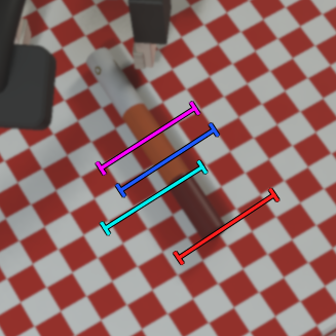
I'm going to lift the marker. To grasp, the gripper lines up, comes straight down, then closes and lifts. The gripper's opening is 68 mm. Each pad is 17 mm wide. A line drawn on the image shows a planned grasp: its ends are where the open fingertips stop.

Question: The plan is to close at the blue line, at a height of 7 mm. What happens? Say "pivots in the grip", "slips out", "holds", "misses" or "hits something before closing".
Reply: holds
